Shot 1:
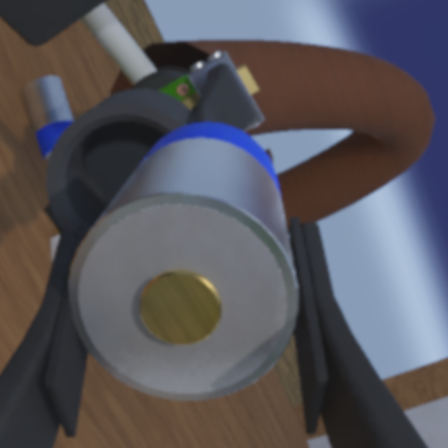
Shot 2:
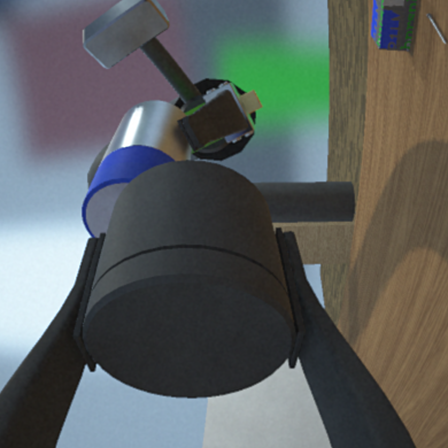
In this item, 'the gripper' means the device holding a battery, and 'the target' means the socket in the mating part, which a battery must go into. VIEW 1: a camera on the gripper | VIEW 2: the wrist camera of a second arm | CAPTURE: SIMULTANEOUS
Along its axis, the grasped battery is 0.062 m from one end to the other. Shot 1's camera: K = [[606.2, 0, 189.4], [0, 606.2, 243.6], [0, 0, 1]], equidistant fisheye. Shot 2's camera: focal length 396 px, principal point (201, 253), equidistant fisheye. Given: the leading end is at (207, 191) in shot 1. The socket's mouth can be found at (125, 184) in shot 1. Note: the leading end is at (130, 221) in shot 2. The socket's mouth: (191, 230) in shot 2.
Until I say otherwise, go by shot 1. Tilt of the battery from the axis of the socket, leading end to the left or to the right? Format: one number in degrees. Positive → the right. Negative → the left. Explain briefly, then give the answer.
Leading end at (207, 191)
50 mm back along its center line: (188, 275)
If it were straight, that would be at (206, 275)
The difference has a component of 18.3 px to the left
At about 6.38 px/mm, that's 18.3 / 6.38 = 2.9 mm
Its tail end leans asin(2.9 / 50) = 3° that way, so its leading end points to the right
So: 3
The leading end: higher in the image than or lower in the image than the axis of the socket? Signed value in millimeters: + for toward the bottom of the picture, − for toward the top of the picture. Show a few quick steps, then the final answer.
Leading end at (207, 191), socket at (125, 184)
Gap along the axis ≈ 16.3 mm
Pushed straight in, it lands at (208, 175)
Its miss has a component of 10.2 px toward the top of the picture
Scale that way ≈ 3.7 px/mm
Offset = 10.2 / 3.7 = 2.8 mm
So: -2.8
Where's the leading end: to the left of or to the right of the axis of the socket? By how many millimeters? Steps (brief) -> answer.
Leading end at (207, 191), socket at (125, 184)
Gap along the axis ≈ 16.3 mm
Pushed straight in, it lands at (208, 175)
Its miss has a component of 82.7 px to the right
Scale that way ≈ 3.82 px/mm
Offset = 82.7 / 3.82 = 21.6 mm
So: right, 21.6 mm
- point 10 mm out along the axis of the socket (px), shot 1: (120, 195)
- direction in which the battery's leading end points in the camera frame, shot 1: [0.09, -0.35, 0.93]
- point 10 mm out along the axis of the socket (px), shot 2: (191, 208)
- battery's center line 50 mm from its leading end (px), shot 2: (152, 146)
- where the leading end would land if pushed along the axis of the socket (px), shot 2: (123, 256)
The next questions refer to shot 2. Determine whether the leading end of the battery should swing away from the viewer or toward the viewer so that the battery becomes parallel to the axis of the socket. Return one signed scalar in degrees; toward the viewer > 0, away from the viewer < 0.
2
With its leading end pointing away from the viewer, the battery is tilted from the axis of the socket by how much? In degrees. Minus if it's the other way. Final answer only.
2
